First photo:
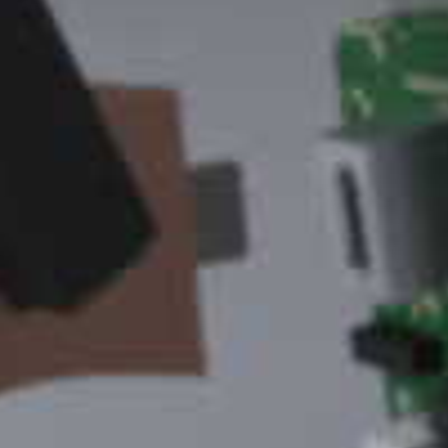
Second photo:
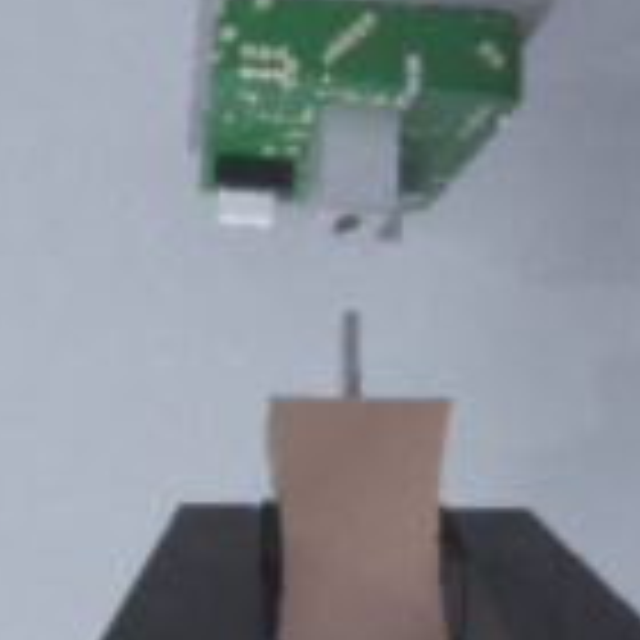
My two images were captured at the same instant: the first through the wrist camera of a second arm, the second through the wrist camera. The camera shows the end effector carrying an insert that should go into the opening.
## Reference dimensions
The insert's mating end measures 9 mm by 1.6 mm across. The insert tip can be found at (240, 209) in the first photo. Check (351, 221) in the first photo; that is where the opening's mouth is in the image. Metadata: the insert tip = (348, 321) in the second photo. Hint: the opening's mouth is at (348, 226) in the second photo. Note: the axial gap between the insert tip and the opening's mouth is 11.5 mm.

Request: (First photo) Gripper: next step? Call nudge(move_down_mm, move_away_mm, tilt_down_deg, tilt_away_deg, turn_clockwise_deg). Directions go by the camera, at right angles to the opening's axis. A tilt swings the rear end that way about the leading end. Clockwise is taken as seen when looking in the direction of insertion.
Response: nudge(4.2, 1.4, 7, 5, 4)
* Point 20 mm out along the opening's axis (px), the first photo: (167, 283)
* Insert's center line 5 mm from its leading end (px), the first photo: (192, 216)
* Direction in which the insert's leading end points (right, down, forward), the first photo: [0.66, -0.20, 0.72]
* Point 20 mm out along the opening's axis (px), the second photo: (339, 403)
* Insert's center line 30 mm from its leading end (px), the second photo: (353, 607)
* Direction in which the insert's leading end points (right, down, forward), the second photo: [0.02, -0.94, 0.34]
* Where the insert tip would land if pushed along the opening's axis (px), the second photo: (353, 218)
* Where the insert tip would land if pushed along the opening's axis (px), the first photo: (343, 175)
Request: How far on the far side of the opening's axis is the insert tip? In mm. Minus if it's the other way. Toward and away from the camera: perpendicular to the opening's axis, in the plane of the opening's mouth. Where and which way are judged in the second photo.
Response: -4.4
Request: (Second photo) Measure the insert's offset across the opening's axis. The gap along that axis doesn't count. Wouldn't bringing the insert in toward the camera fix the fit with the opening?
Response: No
